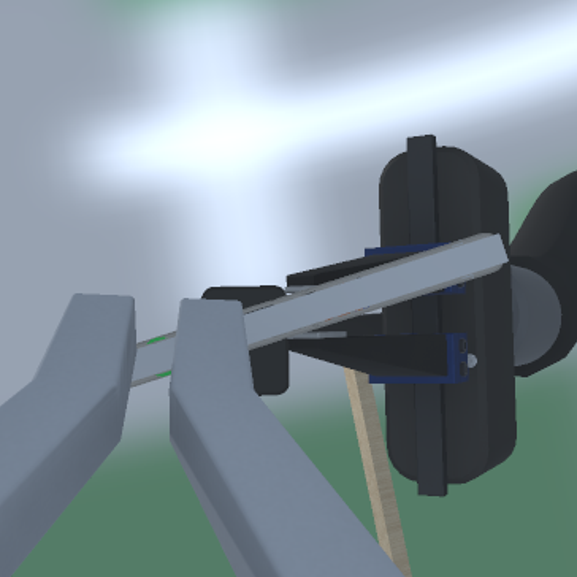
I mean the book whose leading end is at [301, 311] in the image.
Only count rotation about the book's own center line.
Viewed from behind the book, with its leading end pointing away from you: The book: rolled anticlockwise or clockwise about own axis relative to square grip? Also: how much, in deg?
Clockwise, 16°
